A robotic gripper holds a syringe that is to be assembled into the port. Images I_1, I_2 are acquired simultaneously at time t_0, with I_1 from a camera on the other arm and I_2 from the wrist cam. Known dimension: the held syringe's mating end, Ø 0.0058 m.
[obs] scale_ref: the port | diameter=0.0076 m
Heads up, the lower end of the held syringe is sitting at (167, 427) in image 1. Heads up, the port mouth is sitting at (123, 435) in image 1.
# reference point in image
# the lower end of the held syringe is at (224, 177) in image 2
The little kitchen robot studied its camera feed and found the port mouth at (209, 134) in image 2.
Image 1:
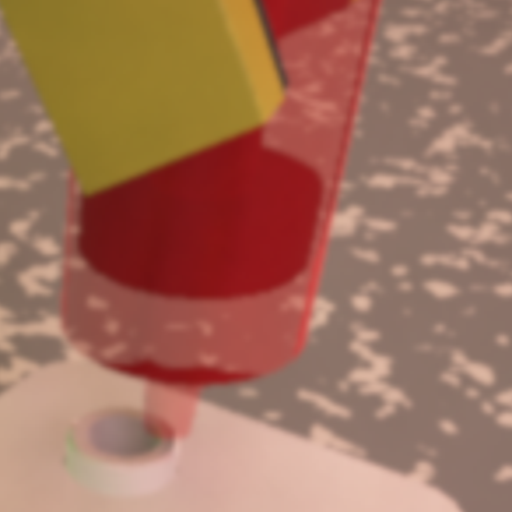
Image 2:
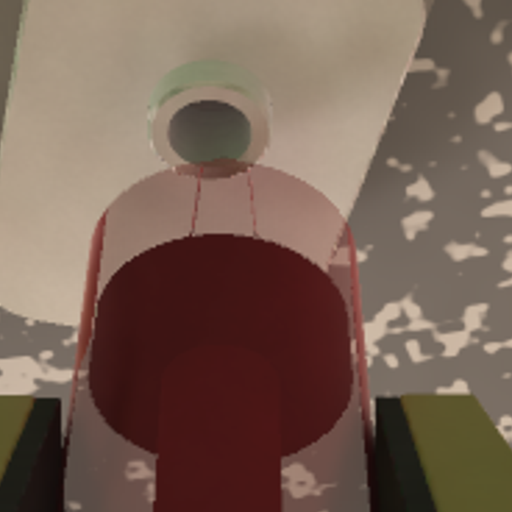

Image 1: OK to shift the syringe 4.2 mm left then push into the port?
Yes. It's already straight, so go ahead.
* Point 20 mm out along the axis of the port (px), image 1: (144, 244)
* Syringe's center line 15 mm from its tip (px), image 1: (186, 286)
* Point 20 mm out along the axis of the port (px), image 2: (204, 292)
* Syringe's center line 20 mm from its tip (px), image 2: (221, 339)
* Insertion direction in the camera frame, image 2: [0.01, -0.65, 0.76]
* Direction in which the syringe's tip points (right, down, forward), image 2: [0.02, -0.65, 0.76]
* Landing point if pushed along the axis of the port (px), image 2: (224, 168)
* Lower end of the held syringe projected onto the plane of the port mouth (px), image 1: (165, 437)
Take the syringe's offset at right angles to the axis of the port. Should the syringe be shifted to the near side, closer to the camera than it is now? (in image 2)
Yes
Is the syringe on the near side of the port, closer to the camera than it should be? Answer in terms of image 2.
No
